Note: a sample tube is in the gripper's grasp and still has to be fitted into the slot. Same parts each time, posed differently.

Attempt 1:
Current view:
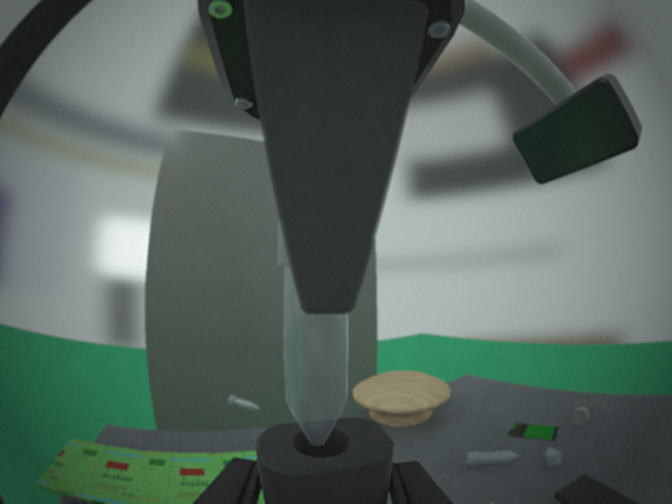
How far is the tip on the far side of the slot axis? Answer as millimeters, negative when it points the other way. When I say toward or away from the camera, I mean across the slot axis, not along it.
-5.0

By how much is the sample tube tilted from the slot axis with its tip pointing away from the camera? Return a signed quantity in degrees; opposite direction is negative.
+1
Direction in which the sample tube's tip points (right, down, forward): [0.00, 0.99, -0.12]

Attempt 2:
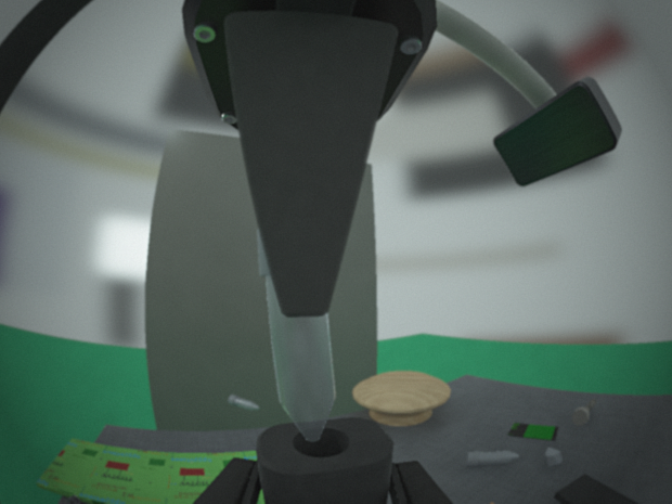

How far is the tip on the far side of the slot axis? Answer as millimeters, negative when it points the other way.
-1.8

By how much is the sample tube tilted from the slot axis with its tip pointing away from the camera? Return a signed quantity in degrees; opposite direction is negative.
-2
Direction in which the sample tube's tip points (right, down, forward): [0.09, 0.98, -0.15]
